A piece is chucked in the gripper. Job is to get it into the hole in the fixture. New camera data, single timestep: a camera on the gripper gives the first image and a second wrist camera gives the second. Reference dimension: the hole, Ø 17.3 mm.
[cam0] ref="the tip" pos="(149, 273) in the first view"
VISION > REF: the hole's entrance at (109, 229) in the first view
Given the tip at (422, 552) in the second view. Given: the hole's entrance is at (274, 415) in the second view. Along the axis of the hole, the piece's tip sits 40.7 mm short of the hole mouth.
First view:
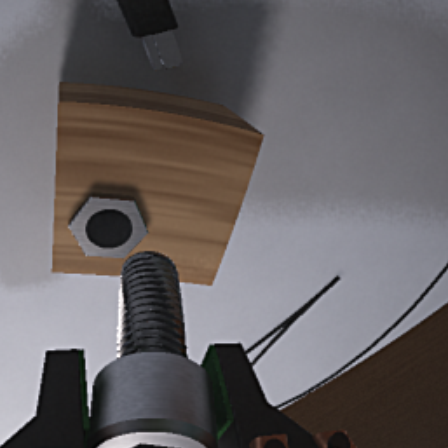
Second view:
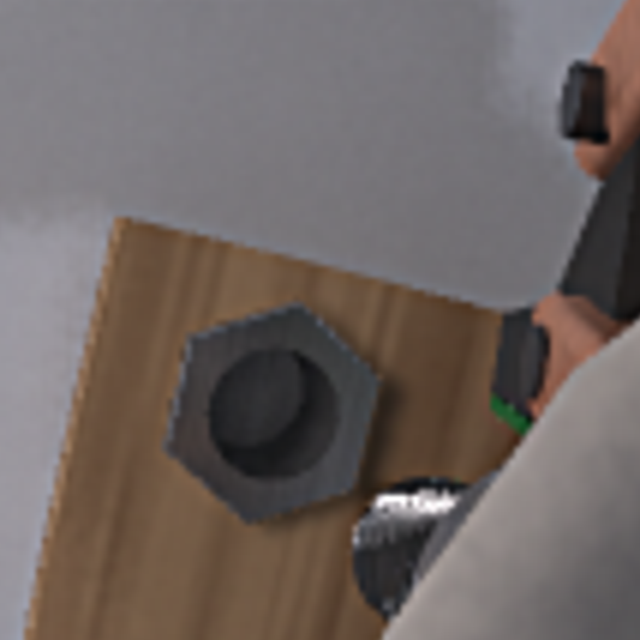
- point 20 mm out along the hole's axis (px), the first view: (114, 260)
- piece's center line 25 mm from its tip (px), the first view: (152, 339)
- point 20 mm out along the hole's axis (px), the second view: (300, 439)
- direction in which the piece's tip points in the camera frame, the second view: [-0.19, -0.09, 0.98]
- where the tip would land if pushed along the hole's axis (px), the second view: (343, 478)
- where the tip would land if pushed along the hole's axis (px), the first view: (130, 204)

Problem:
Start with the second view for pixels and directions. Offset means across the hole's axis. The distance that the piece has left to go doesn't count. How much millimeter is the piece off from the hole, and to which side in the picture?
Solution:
9.3 mm to the right

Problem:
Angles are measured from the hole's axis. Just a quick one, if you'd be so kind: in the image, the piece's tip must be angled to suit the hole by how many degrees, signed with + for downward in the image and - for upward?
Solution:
-7°

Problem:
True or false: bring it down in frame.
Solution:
False

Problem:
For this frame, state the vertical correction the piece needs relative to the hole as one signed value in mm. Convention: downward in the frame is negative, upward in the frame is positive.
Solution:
+8.6 mm
